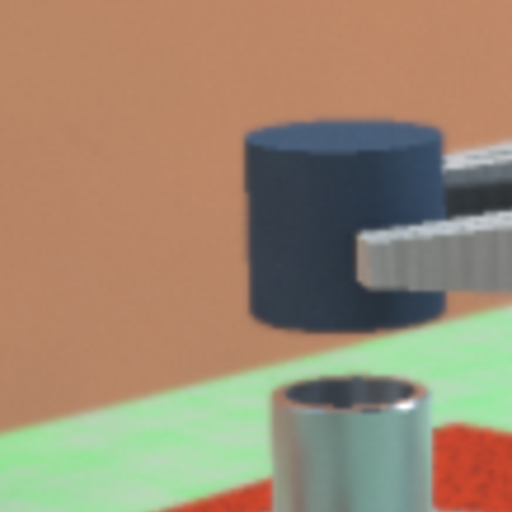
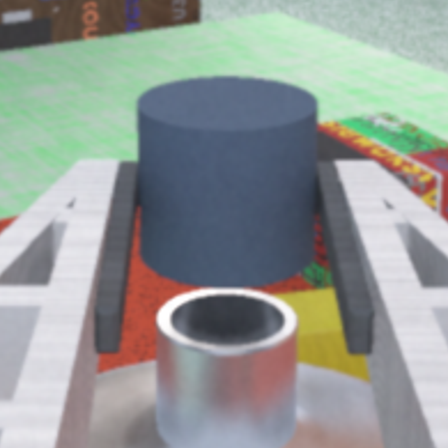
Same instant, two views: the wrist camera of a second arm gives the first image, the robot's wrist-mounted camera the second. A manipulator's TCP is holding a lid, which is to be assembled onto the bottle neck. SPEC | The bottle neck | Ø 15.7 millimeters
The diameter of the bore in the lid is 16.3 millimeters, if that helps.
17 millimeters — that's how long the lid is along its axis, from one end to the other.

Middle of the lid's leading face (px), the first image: (348, 313)
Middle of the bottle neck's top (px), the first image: (350, 391)
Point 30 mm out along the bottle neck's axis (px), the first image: (342, 81)
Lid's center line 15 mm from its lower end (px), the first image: (344, 157)
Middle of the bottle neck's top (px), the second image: (227, 318)
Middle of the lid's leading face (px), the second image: (226, 252)
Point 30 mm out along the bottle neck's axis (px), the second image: (229, 55)
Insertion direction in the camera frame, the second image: [0.00, 0.96, 0.30]
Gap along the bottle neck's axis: 8 mm
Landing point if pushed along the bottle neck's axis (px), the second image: (226, 318)
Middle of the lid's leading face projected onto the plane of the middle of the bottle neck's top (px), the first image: (350, 392)
